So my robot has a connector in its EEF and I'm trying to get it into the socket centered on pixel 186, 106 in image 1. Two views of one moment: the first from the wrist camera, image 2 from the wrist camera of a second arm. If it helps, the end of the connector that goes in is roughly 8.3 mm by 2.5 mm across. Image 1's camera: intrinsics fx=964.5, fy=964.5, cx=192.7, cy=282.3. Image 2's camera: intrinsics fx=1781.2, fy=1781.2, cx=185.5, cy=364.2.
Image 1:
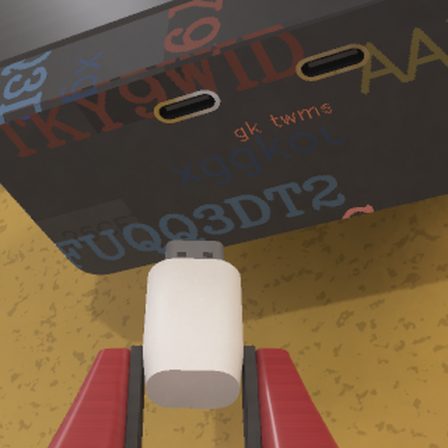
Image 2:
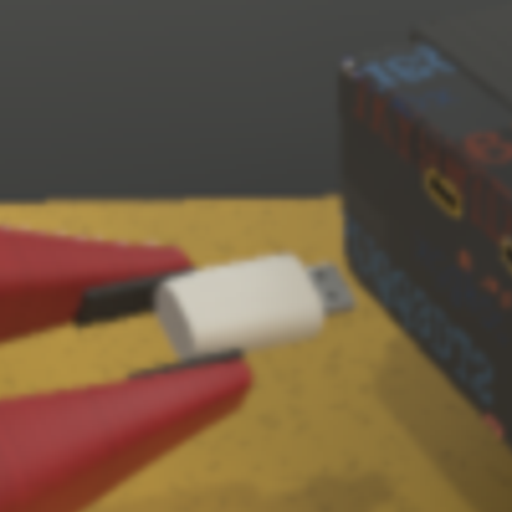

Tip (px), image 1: (194, 246)
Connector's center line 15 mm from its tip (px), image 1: (193, 318)
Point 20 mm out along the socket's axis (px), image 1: (174, 214)
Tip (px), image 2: (343, 287)
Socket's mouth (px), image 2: (443, 192)
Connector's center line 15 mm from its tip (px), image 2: (253, 305)
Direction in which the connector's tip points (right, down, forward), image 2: [0.87, -0.19, 0.45]
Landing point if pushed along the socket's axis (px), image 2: (429, 263)
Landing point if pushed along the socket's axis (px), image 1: (201, 176)
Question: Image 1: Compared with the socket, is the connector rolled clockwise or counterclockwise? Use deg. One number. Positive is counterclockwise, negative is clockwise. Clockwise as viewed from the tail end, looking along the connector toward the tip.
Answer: -26
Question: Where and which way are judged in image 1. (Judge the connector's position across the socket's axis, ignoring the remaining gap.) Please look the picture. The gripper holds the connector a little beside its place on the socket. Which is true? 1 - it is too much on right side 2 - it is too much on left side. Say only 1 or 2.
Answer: 1
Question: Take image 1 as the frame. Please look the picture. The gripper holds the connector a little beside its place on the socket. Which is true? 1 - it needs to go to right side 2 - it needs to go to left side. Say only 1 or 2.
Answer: 2
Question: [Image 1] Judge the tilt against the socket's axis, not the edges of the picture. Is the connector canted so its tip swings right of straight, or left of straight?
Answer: Left
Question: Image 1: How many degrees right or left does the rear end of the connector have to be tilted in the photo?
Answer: 3° left.
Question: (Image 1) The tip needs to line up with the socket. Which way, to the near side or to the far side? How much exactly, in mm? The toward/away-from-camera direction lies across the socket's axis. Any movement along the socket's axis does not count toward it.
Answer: 13.8 mm to the near side
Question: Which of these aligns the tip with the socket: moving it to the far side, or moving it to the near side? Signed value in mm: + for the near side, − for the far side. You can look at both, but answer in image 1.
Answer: 13.8
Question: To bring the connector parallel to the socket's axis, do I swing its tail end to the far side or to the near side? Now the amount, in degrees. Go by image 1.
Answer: 12° to the far side
